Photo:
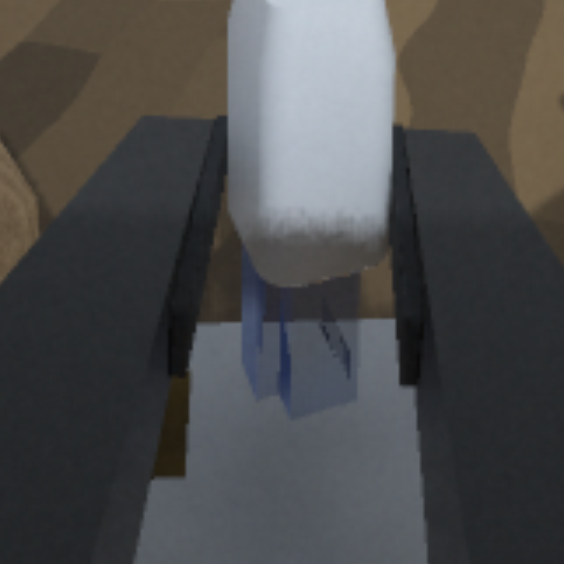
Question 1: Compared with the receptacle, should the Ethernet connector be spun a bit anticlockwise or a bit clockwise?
clockwise

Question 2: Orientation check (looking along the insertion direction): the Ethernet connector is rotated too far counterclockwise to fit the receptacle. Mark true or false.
True

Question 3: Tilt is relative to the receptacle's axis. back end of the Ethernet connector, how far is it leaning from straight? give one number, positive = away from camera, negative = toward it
+5°

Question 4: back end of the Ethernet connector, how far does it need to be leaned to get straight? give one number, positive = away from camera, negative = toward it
-5°

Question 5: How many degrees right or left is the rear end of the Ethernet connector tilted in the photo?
3° left.

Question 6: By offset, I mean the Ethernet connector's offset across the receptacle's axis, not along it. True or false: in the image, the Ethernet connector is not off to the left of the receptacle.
True
